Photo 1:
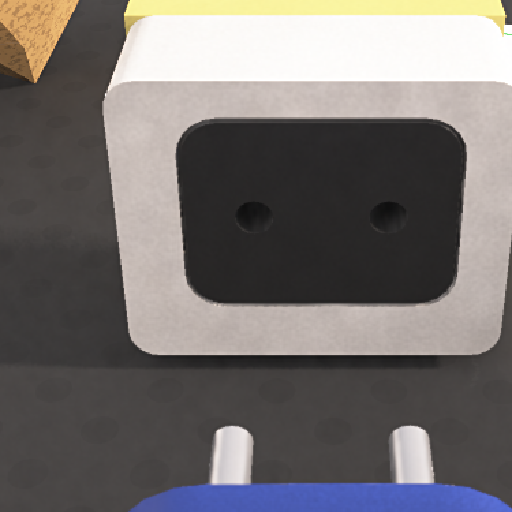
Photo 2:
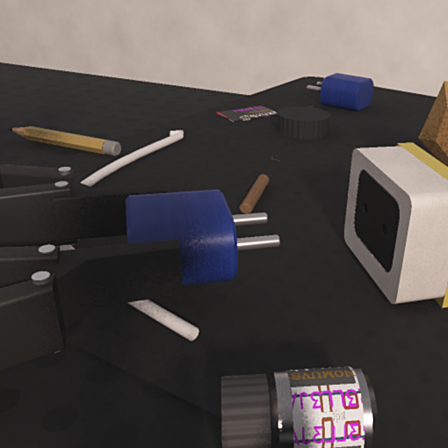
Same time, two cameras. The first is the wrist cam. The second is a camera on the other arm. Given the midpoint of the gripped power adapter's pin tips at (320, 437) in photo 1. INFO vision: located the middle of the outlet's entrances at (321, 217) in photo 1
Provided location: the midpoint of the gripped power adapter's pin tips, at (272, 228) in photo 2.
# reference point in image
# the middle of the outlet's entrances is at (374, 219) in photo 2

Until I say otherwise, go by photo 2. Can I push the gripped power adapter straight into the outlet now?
Yes. It's lined up and straight, so guide it straight in.
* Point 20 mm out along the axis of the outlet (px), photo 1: (321, 305)
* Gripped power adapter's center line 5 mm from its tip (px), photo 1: (321, 472)
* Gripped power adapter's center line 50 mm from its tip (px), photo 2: (137, 241)
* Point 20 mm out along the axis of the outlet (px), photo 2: (328, 223)
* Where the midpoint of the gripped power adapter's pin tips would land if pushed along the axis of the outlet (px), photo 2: (374, 219)
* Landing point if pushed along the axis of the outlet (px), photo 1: (321, 218)
